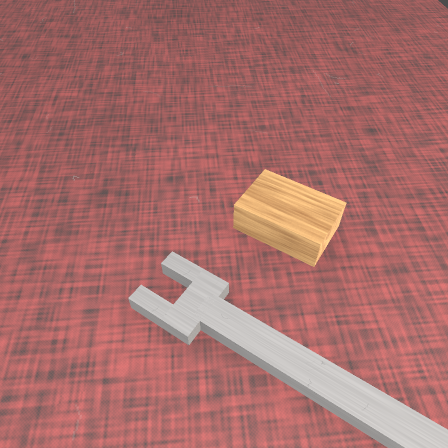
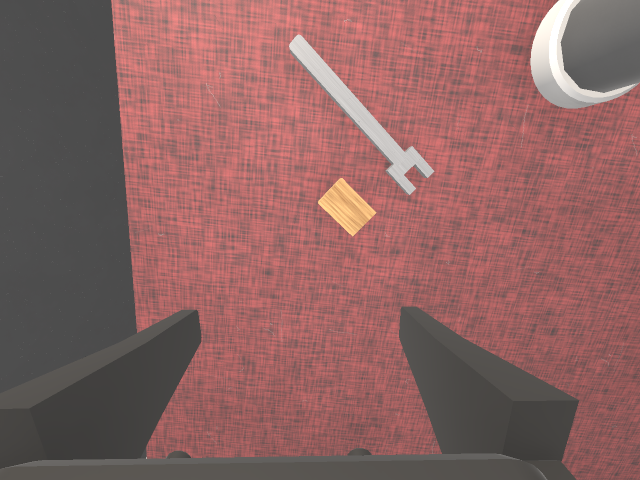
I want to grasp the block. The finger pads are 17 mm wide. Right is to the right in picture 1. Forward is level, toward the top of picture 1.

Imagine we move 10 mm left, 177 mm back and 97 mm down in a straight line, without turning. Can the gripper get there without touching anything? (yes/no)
yes
